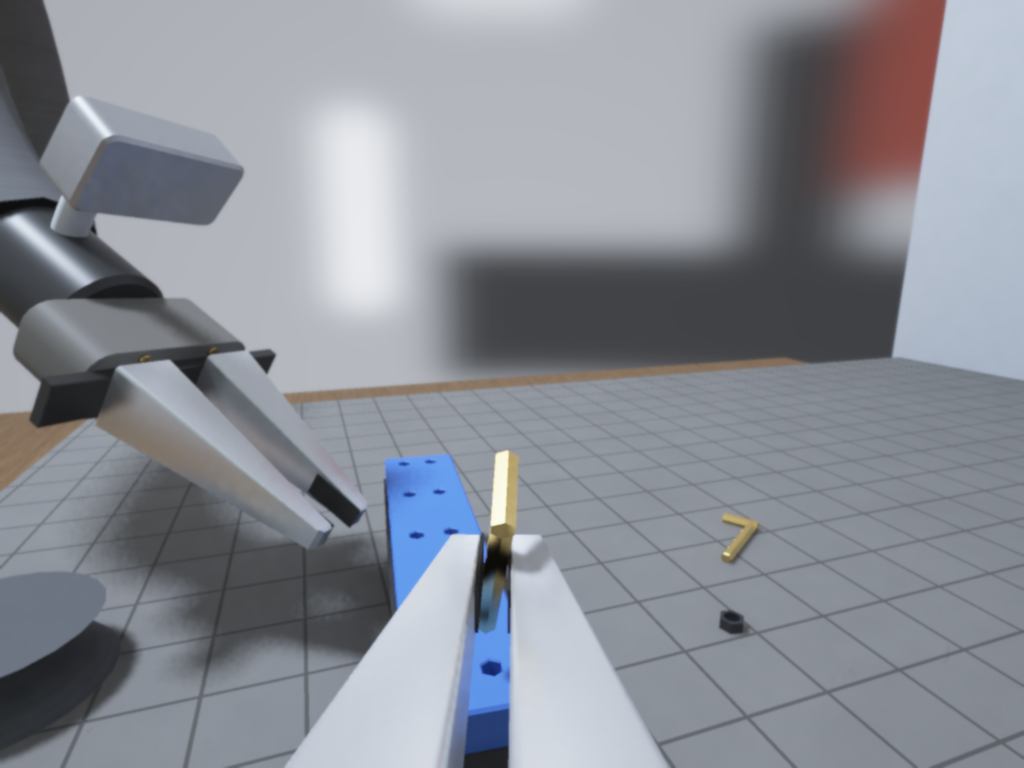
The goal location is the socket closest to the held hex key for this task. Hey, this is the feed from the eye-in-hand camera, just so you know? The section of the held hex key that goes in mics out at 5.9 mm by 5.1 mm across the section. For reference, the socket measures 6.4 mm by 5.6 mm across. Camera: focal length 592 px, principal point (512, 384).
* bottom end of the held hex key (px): (486, 623)
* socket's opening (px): (492, 667)
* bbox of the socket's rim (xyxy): [481, 659, 502, 674]
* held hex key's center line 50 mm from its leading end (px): (504, 512)
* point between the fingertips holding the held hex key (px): (496, 551)
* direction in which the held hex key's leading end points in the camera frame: [-0.11, 0.74, 0.67]
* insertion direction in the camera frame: [0.00, 0.97, 0.23]
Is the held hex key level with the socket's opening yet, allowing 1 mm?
no
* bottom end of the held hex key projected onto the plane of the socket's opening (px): (486, 669)
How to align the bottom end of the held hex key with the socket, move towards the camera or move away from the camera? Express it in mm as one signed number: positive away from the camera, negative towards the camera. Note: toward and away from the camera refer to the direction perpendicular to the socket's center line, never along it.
0.7
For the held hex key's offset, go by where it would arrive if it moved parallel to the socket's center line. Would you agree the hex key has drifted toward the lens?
Yes
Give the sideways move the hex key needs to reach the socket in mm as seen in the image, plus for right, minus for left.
+1.6 mm
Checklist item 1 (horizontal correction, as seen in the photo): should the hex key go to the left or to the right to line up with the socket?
Right
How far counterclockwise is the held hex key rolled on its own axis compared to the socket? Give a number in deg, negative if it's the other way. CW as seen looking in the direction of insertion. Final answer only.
-13.8
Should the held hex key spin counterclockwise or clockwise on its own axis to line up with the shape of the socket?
counterclockwise
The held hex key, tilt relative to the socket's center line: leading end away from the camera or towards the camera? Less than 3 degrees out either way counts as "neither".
away
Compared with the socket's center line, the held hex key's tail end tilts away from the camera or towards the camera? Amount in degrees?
towards, 29.1 degrees
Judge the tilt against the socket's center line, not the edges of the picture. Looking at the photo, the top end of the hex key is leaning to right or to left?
right
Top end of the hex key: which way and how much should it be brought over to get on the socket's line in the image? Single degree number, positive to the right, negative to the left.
-4.8°
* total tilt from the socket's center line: 29.5 degrees
